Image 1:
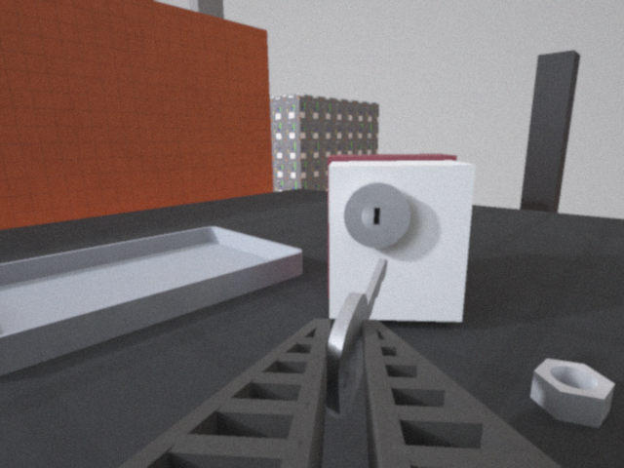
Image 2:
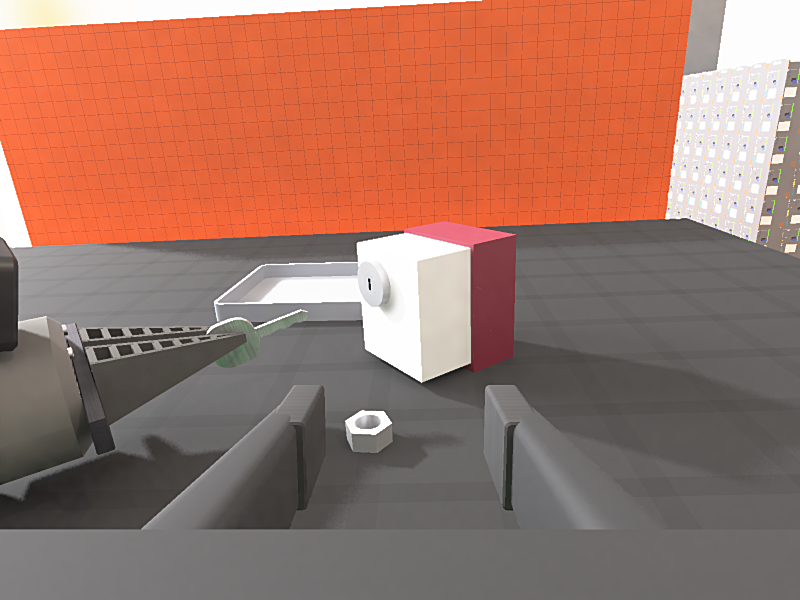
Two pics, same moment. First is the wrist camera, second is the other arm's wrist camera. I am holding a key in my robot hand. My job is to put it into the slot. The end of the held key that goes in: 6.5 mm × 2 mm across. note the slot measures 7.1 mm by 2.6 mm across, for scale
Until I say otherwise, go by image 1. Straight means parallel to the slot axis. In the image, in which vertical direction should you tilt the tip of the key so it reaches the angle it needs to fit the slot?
Down

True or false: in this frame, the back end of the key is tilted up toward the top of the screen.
False

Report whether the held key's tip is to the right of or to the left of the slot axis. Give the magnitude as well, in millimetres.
Left, 0.2 mm

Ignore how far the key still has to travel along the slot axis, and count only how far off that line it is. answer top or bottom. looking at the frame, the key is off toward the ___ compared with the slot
bottom
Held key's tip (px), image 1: (384, 262)
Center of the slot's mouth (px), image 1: (376, 216)
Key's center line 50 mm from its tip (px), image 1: (337, 382)
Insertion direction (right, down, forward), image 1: [0.08, -0.25, 0.97]
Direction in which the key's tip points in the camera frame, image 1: [0.35, -0.45, 0.82]
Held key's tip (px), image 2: (308, 313)
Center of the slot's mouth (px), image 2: (369, 284)
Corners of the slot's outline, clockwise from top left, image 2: (368, 278), (370, 278), (371, 290), (368, 289)
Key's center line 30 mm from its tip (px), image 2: (254, 334)
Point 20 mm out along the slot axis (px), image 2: (338, 292)
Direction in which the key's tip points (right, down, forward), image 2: [0.90, -0.37, 0.21]
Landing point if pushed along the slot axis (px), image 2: (370, 296)
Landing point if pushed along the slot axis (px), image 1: (375, 234)
